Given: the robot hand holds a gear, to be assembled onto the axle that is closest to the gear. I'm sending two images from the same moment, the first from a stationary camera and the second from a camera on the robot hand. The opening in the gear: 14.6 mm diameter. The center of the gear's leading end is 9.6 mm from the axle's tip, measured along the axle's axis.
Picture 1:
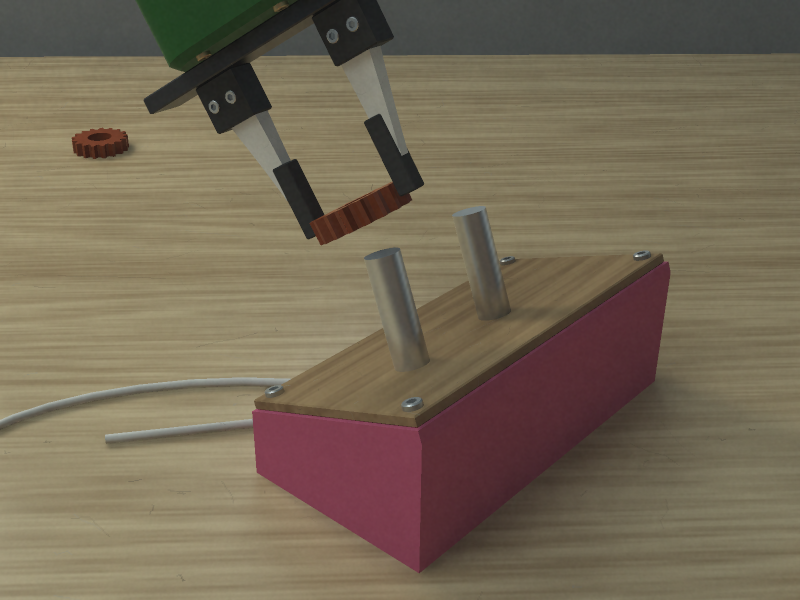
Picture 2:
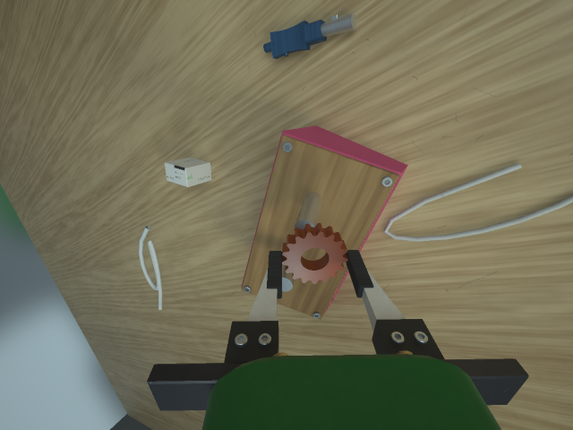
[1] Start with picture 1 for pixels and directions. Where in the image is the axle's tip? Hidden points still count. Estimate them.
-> (382, 253)

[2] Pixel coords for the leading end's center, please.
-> (366, 222)

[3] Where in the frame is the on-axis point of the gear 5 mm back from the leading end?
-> (359, 208)

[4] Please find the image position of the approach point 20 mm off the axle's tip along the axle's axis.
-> (365, 194)

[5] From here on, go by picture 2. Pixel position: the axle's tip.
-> (304, 229)

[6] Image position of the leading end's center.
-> (313, 249)

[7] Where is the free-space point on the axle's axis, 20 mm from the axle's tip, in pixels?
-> (298, 250)

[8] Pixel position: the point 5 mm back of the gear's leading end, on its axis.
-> (314, 255)

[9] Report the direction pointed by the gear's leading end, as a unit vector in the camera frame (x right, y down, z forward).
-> [-0.02, -0.49, 0.87]

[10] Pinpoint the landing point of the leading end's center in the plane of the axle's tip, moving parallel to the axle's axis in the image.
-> (315, 239)

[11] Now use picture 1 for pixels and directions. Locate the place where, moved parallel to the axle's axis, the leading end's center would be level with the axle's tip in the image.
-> (374, 250)

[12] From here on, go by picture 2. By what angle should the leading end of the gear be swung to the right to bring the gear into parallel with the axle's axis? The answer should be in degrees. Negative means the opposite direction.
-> 12.9

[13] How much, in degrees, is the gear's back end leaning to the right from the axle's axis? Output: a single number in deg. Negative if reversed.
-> 12.9

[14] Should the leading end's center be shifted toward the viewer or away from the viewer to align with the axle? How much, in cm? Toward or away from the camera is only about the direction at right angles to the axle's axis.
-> 0.50 cm toward

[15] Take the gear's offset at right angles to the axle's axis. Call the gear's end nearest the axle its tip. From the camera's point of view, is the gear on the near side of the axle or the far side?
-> The far side.
